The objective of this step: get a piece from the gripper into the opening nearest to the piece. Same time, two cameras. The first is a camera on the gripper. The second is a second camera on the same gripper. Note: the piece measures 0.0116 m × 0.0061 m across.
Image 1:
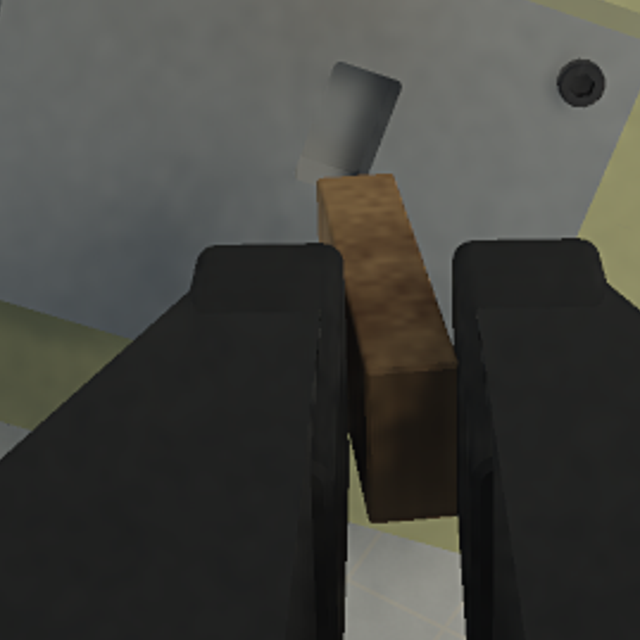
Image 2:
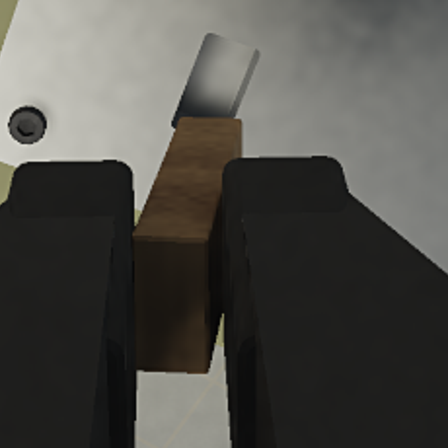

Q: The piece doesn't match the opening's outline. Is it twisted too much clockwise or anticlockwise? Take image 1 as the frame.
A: anticlockwise
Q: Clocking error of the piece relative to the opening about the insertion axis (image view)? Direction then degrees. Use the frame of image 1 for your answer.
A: CCW 21 deg
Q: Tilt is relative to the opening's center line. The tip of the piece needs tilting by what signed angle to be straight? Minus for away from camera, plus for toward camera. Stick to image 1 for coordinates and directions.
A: -2°
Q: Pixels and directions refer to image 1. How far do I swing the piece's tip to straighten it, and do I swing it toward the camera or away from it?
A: 2°, away from the camera
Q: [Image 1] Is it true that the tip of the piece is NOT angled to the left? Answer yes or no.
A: no
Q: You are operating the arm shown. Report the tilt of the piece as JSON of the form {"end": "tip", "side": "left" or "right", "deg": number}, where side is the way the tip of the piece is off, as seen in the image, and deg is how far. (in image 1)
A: {"end": "tip", "side": "left", "deg": 5}
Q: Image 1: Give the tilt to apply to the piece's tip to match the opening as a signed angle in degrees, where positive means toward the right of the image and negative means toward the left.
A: +5°
